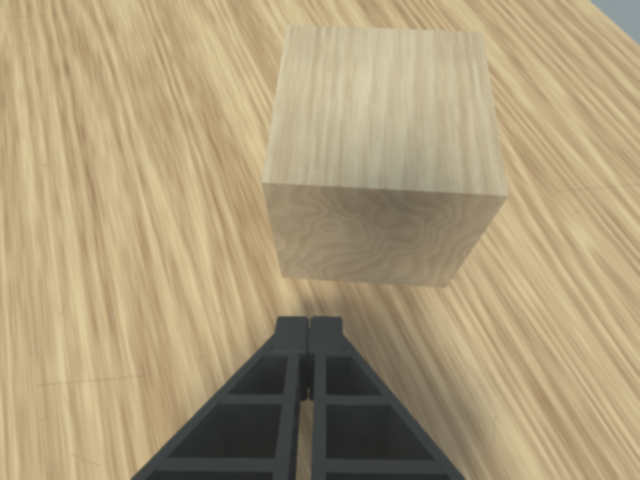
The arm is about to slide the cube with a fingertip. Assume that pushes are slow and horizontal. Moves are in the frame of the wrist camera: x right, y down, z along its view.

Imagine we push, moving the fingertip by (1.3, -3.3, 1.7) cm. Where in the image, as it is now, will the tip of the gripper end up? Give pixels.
(348, 233)

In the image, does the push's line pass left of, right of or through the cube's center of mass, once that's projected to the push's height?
Through it

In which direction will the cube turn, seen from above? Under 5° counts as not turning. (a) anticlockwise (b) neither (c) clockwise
b

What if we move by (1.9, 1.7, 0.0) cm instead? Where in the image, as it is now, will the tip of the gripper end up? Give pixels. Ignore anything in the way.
(373, 394)

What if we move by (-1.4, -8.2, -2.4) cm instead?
(252, 36)
